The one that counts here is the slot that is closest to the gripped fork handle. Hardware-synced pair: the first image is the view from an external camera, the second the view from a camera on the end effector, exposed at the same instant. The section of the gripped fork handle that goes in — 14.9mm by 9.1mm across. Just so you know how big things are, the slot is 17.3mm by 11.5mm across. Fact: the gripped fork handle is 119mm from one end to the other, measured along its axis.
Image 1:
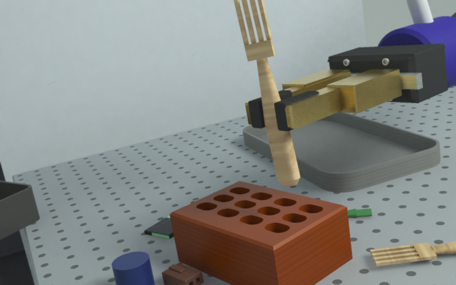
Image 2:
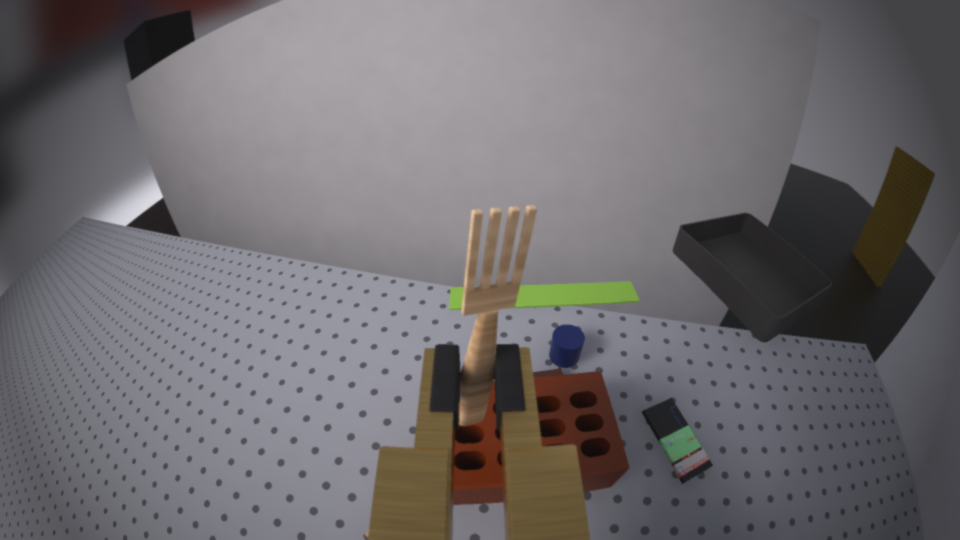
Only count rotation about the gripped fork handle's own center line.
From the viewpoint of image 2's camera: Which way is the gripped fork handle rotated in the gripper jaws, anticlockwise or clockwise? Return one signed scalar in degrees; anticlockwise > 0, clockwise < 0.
19
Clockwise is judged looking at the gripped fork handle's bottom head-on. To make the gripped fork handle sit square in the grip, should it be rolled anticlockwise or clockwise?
anticlockwise
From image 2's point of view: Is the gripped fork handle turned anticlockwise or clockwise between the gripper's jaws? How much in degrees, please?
anticlockwise, 19 degrees
